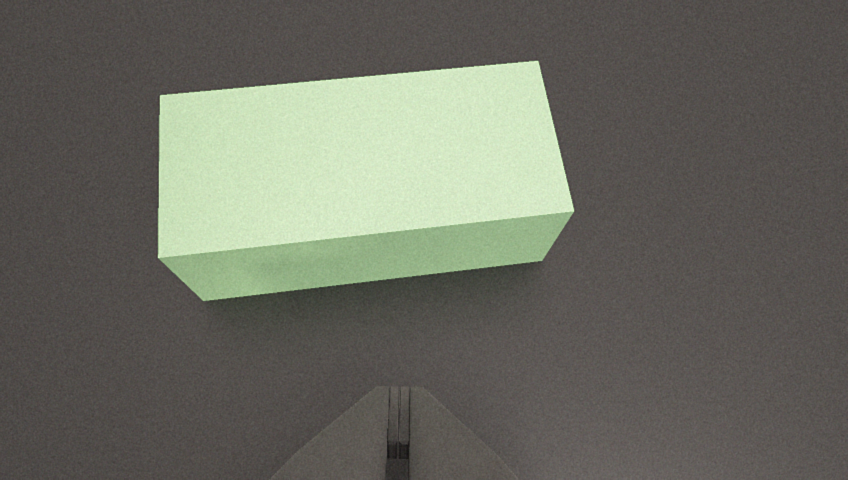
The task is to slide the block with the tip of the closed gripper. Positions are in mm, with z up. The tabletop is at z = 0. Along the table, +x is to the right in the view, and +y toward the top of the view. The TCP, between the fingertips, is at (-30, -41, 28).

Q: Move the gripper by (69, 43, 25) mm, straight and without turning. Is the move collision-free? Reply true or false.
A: true
